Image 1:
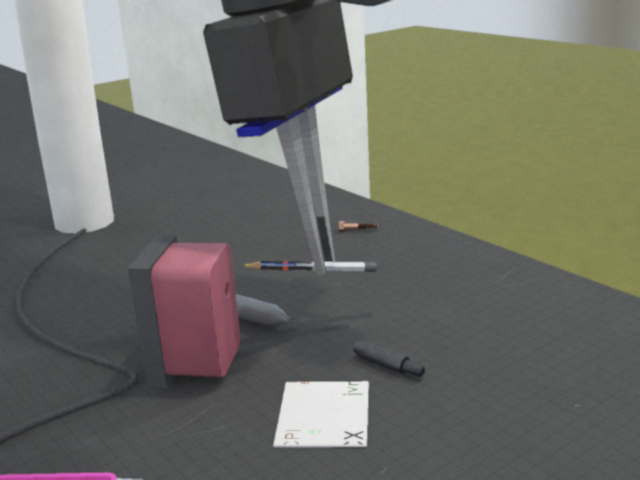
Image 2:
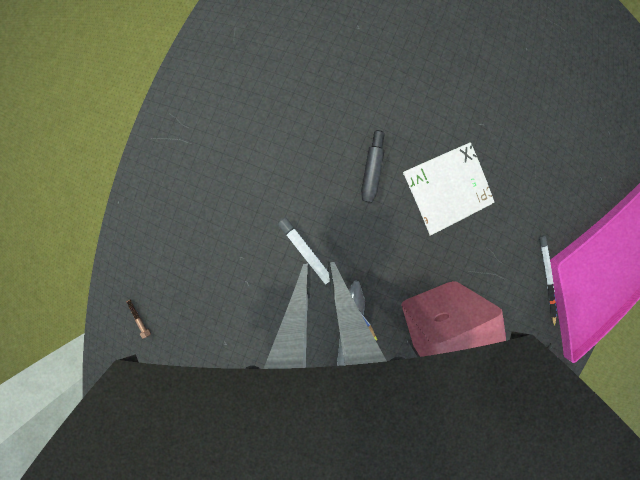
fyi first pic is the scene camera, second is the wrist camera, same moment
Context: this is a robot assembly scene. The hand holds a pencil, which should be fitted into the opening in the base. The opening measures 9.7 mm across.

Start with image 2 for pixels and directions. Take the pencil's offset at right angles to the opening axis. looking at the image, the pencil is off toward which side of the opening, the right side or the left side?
the left side

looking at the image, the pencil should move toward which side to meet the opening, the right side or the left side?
the right side

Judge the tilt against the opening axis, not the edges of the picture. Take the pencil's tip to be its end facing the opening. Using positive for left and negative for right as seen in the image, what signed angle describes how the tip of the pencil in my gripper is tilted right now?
-20°

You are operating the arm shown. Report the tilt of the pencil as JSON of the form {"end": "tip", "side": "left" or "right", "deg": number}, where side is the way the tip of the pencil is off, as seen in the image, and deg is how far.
{"end": "tip", "side": "right", "deg": 20}

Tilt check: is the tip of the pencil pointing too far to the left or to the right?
right

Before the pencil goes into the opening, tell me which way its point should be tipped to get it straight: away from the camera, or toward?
Away

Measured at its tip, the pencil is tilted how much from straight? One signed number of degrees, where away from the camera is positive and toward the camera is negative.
-6°

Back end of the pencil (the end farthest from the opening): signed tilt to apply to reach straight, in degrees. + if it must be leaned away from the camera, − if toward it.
-6°
